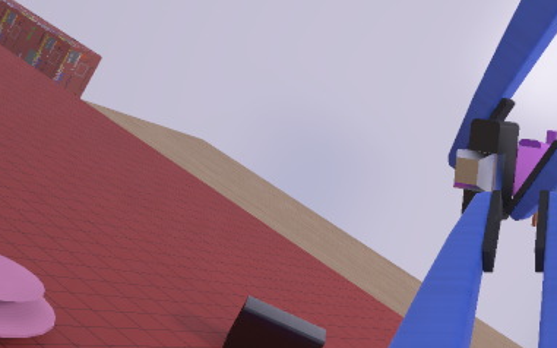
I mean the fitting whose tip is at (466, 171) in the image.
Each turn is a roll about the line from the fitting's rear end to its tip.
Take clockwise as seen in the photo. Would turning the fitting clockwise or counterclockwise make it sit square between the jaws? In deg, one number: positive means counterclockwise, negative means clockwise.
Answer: -30
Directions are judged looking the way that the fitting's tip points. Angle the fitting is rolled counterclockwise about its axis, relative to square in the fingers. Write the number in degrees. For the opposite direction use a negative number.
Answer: -30
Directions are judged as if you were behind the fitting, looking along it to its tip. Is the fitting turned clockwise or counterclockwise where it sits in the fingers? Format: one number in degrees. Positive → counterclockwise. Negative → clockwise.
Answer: -30
